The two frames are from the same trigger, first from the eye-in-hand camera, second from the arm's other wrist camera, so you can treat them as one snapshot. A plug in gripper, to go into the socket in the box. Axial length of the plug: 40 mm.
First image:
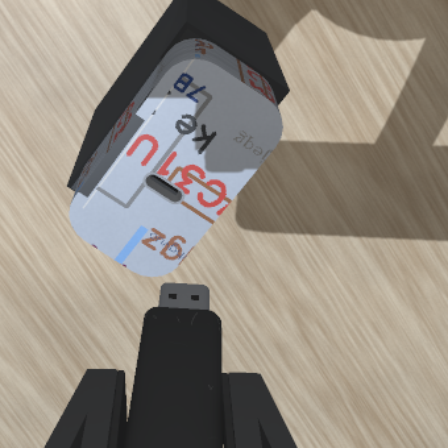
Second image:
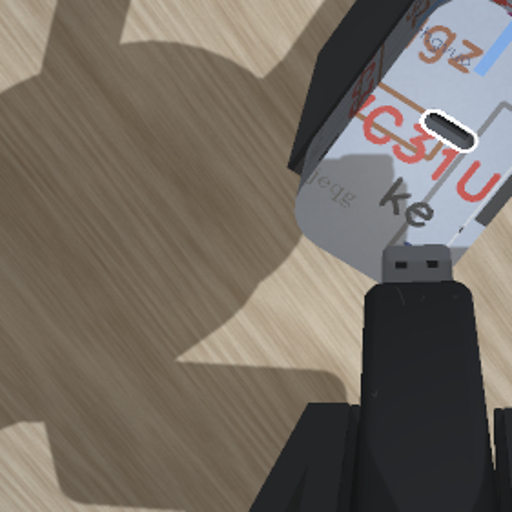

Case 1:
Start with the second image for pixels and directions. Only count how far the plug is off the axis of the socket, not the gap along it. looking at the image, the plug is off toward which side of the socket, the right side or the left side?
the left side

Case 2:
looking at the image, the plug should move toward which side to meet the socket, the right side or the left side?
the right side

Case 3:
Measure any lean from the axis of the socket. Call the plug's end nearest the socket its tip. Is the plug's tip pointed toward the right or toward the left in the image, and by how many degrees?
Toward the left, 2°

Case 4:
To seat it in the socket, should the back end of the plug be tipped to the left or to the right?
left

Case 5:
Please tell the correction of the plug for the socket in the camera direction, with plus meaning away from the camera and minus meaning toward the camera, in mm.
+1.2 mm

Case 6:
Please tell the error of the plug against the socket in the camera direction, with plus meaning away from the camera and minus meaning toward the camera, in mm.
-1.2 mm

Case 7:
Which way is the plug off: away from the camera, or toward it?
toward

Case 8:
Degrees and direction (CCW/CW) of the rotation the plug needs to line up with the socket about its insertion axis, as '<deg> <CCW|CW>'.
36 CW

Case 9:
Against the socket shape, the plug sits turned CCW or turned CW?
CCW

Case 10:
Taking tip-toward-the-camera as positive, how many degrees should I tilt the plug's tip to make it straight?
-2 degrees
